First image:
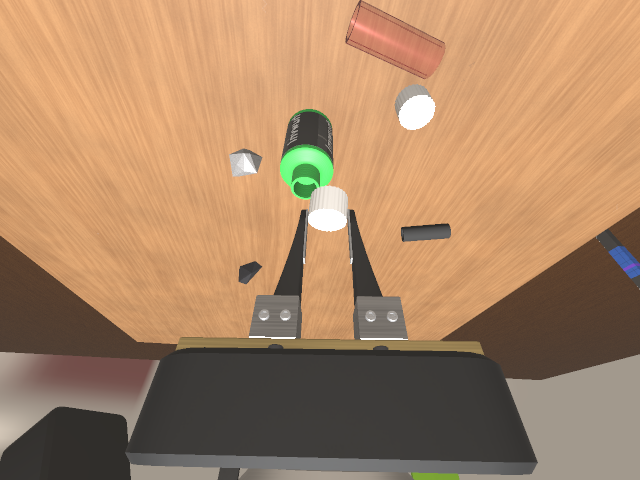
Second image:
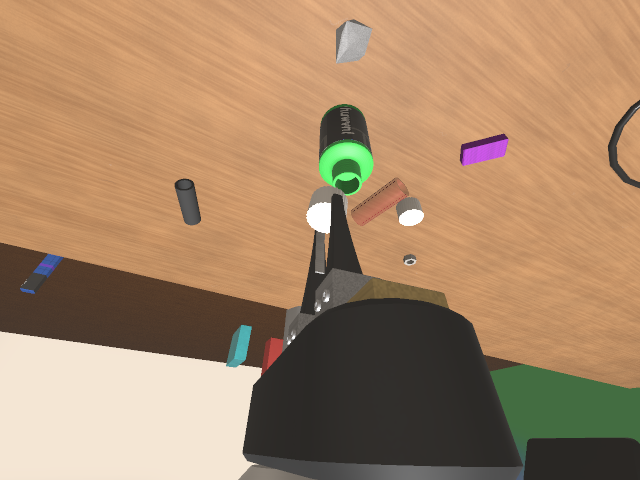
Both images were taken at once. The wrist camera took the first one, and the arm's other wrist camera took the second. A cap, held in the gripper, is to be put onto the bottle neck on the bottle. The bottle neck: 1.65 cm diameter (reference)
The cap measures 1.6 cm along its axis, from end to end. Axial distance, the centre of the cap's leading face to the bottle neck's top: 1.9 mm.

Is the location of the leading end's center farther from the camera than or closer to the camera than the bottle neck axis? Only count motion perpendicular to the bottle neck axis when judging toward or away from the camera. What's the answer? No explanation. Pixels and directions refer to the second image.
Farther
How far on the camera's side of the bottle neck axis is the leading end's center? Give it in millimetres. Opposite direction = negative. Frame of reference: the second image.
-10.3
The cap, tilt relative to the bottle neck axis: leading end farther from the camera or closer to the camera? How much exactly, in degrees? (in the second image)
7° farther
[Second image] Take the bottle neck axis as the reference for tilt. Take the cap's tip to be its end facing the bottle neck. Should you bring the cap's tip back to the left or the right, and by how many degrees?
The left, 6°
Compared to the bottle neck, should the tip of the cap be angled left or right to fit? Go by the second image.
Left.
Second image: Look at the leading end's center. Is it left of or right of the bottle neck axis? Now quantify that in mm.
10.6 mm left
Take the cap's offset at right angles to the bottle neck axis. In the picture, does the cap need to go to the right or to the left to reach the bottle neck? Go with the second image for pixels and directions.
It needs to go to the right.
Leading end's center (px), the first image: [329, 198]
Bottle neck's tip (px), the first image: [305, 189]
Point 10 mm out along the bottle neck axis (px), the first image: [304, 201]
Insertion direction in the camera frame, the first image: [0.02, -0.77, 0.64]
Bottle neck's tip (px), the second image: [347, 184]
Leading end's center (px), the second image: [329, 201]
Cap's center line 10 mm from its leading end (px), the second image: [327, 212]
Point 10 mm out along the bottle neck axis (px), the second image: [348, 196]
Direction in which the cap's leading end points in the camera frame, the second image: [0.13, -0.68, 0.72]
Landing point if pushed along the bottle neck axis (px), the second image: [329, 199]
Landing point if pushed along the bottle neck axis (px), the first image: [329, 196]
